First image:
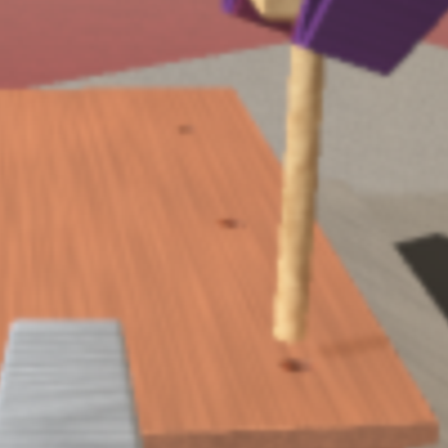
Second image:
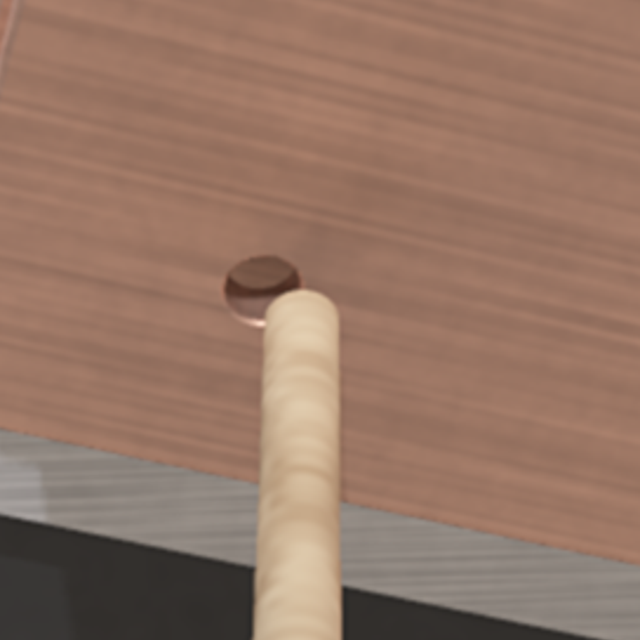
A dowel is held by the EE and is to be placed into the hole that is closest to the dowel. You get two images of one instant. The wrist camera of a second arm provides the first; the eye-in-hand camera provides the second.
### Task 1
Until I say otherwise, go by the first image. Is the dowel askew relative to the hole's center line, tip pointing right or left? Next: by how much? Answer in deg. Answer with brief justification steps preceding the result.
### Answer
Tip at (290,335)
30 mm back along its center line: (304,121)
If it were straight, that would be at (299,117)
The difference has a component of 5.1 px right
At about 7.85 px/mm, that's 5.1 / 7.85 = 0.6 mm
Its rear end leans asin(0.6 / 30) = 1° that way, so its tip points left
So: Left, 1 degree
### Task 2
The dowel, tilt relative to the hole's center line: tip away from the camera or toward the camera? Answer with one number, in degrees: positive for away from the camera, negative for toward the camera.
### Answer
3
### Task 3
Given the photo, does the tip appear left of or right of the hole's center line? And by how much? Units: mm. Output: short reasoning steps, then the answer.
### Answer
Tip at (290,335), hole at (298,365)
Gap along the axis ≈ 3.6 mm
Pushed straight in, it lands at (288,359)
Its miss has a component of 9.5 px left
Scale that way ≈ 7.44 px/mm
Offset = 9.5 / 7.44 = 1.3 mm
So: Left, 1.3 mm
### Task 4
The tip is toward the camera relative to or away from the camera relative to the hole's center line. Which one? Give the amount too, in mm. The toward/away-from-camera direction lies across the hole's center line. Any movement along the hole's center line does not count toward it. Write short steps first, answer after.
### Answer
The first image: tip at (290,335), hole at (298,365)
The second image: tip at (301,321), hole at (262,290)
Let g be the gap along the axis, d the offset away from the first image's camera, and s the offset to the right in the first image
s ≈ -1.3 mm
In the first image it looks 4.0 mm out along the axis: 0.92 g + 0.39 d = 4.0
In the second image it looks 2.1 mm across the axis (right is positive): 0.84 d - 0.54 s = 2.1
Solving: g = 3.6 mm, d = 1.7 mm
So: Away, 1.7 mm
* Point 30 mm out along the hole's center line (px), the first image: (308,148)
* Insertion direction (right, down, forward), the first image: [0.00, 0.93, 0.38]
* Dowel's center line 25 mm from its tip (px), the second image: (297,614)
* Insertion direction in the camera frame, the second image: [0.05, -0.72, 0.69]
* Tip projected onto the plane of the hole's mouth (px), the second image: (298,285)
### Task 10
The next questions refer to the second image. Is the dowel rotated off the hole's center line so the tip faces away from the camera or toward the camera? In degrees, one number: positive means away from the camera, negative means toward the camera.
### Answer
1
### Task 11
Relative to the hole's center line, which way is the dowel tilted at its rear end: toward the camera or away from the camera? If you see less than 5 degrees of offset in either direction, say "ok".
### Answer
ok
